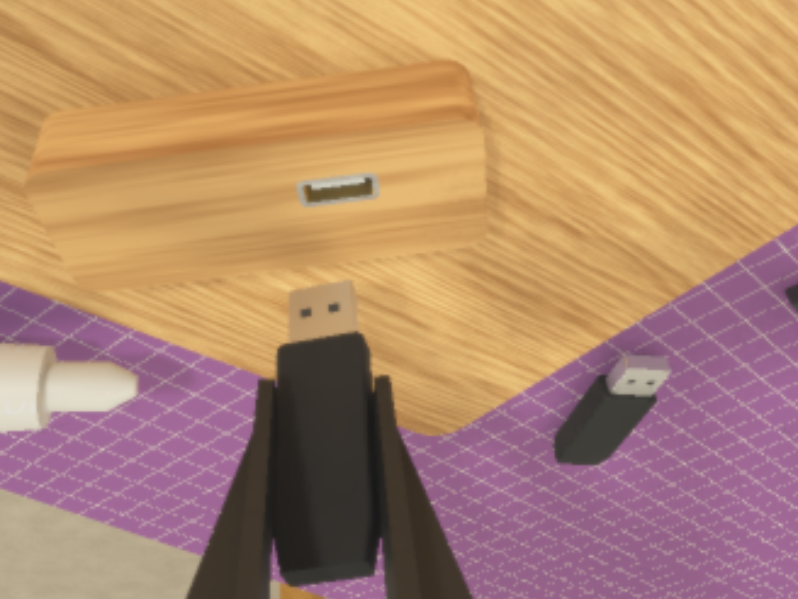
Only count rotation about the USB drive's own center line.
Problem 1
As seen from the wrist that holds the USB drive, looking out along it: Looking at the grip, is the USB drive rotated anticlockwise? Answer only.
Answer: Yes

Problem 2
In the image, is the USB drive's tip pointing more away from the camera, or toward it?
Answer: Away
